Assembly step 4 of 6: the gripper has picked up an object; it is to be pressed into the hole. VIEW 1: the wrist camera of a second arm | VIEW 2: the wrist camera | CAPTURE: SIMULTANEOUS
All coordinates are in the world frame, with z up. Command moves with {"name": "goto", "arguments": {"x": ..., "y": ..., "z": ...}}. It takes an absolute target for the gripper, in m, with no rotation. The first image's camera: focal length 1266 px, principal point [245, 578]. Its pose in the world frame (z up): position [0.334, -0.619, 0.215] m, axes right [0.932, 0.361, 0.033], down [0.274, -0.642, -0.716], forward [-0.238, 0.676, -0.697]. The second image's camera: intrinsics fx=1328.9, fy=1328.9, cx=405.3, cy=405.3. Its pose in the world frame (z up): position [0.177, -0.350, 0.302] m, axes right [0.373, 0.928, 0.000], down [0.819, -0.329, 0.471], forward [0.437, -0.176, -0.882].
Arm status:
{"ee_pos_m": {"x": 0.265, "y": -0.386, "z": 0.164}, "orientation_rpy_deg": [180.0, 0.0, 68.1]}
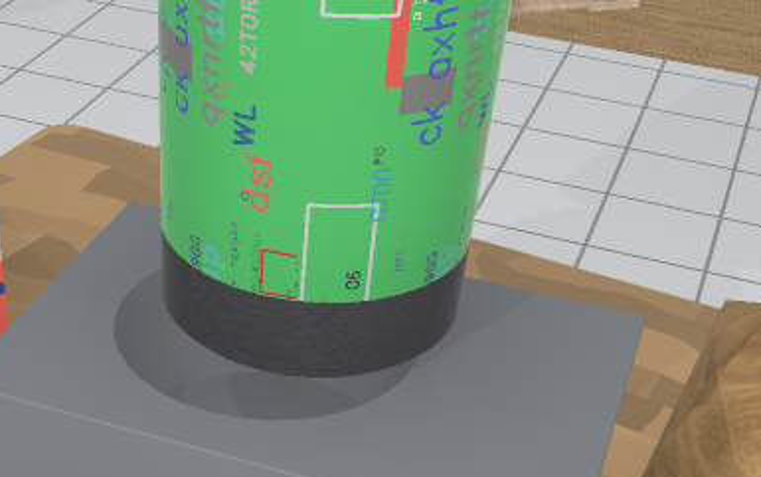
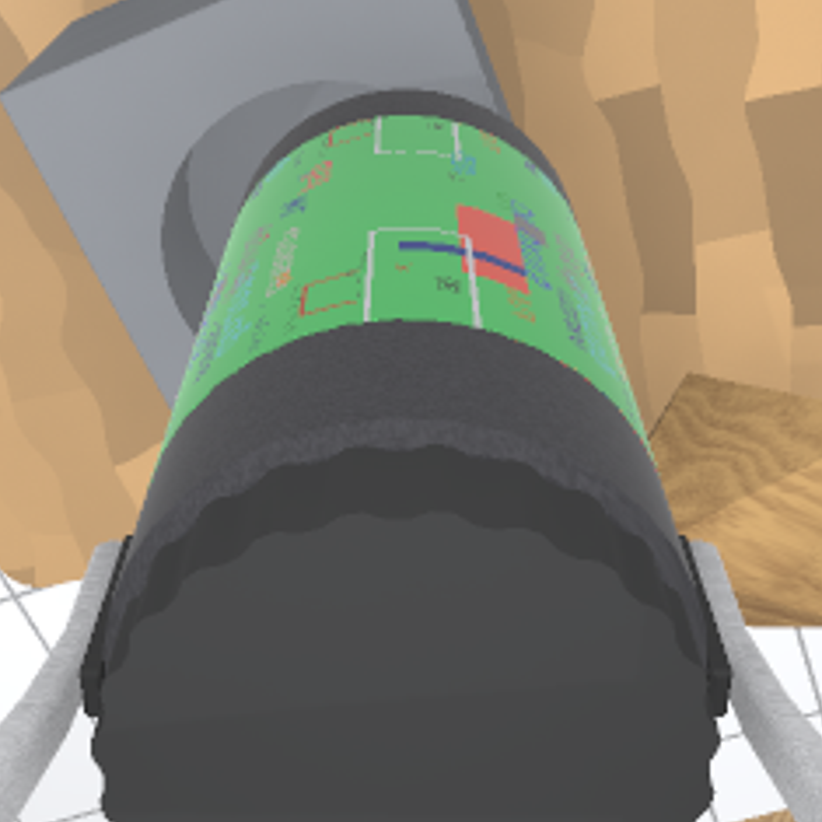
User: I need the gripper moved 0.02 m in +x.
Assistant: {"name": "goto", "arguments": {"x": 0.285, "y": -0.386, "z": 0.164}}
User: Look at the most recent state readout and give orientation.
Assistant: [180.0, 0.0, 68.1]
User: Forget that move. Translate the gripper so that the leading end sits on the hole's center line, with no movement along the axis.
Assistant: {"name": "goto", "arguments": {"x": 0.260, "y": -0.399, "z": 0.164}}
